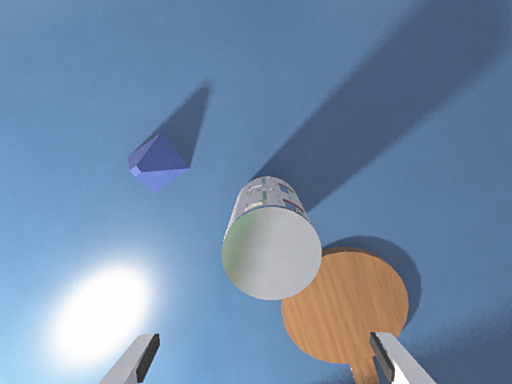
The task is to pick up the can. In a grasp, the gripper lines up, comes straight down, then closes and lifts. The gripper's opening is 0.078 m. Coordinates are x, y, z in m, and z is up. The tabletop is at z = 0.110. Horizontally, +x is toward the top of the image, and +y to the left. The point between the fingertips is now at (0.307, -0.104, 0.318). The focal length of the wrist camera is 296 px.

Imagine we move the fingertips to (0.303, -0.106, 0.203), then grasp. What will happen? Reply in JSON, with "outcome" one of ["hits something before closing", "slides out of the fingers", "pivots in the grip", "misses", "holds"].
{"outcome": "holds"}

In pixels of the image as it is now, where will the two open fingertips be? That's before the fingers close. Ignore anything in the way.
(213, 236) and (316, 235)

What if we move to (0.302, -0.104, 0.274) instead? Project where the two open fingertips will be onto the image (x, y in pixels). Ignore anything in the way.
(188, 287) and (338, 286)

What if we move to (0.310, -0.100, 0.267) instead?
(183, 267) and (328, 266)

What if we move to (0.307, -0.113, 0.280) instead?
(202, 286) and (360, 285)

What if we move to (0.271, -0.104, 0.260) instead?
(196, 323) and (329, 322)

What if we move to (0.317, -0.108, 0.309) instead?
(174, 301) and (373, 299)

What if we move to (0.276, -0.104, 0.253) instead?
(198, 308) and (326, 307)

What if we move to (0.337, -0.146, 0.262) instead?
(268, 217) and (415, 215)

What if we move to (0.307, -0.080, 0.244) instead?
(159, 255) and (285, 253)
